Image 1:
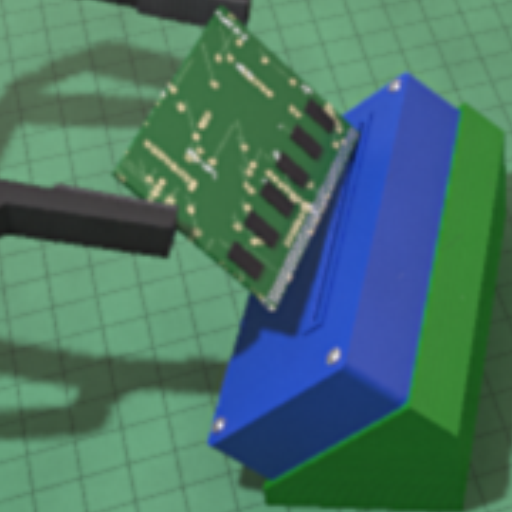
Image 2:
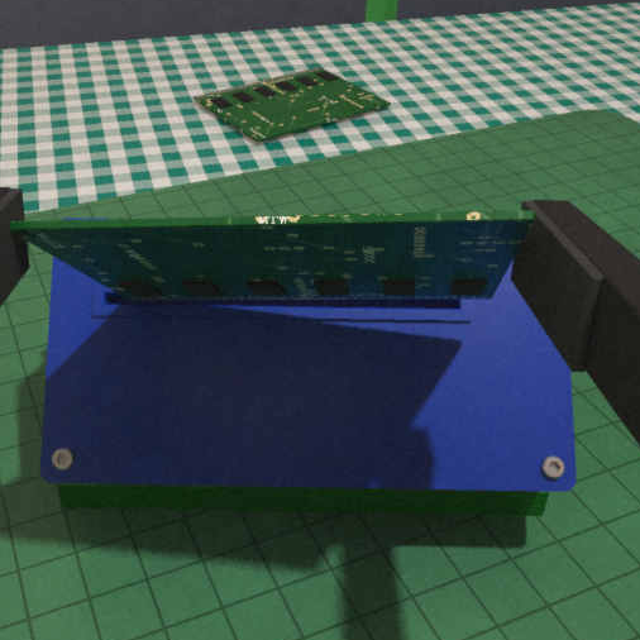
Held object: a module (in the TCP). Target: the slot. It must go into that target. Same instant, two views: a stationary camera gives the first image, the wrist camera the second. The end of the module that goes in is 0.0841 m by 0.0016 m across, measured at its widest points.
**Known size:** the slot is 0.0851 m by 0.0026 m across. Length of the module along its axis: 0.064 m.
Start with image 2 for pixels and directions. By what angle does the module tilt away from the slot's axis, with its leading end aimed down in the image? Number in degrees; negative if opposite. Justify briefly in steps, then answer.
Leading end at (303, 296)
50 mm back along its center line: (270, 242)
If it were straight, that would be at (316, 245)
The difference has a component of 4.3 px up in the image
At about 5.61 px/mm, that's 4.3 / 5.61 = 0.8 mm
Its back end leans asin(0.8 / 50) = 1° that way, so its leading end points down in the image
=> 1
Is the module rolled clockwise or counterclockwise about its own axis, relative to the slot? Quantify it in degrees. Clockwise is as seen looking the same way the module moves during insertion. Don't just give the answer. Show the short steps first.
Across its leading end, its midline runs from (137, 297) to (482, 295)
Matched to the slot, that would run from (137, 299) to (482, 293)
So it's rolled about 1° clockwise
=> Clockwise, 1 deg
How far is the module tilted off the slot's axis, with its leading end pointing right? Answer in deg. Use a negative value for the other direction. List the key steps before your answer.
Leading end at (303, 296)
50 mm back along its center line: (270, 242)
If it were straight, that would be at (316, 245)
The difference has a component of 46.6 px left
At about 5.77 px/mm, that's 46.6 / 5.77 = 8.1 mm
Its back end leans asin(8.1 / 50) = 9° that way, so its leading end points right
=> 9
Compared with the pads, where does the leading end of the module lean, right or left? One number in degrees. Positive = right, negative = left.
9
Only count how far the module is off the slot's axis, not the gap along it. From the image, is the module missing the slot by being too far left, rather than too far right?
No
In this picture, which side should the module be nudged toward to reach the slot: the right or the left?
It should be nudged toward the left.
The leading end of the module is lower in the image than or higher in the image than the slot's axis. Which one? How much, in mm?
Lower, 0.2 mm
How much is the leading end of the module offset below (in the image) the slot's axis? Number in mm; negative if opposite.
0.2
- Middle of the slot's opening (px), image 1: (338, 215)
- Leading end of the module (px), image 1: (319, 216)
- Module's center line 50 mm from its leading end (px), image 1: (203, 113)
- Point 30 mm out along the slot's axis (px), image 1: (266, 167)
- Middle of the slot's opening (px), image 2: (281, 300)
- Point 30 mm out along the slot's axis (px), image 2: (284, 275)
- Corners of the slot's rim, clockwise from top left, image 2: (109, 293), (455, 297), (455, 308), (109, 303)
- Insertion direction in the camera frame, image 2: [0.01, 0.18, 0.98]
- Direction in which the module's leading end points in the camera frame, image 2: [0.17, 0.19, 0.97]
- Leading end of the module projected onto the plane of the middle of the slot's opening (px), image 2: (302, 301)
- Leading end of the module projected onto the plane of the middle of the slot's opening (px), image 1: (335, 227)
